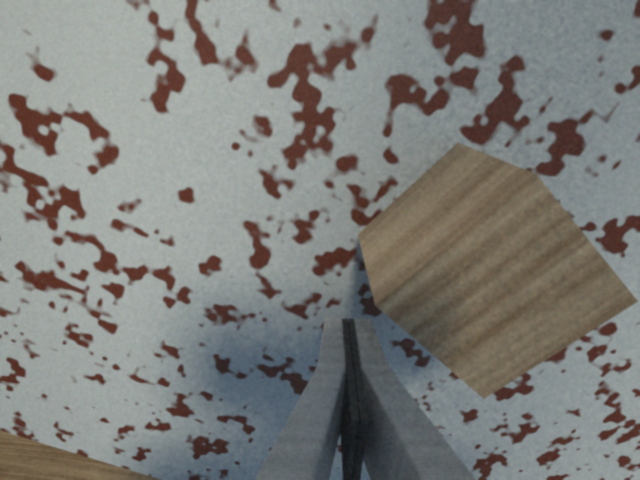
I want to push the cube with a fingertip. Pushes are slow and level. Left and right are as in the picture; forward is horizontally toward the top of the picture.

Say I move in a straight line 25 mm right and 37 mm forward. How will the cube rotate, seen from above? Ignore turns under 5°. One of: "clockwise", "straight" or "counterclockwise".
clockwise
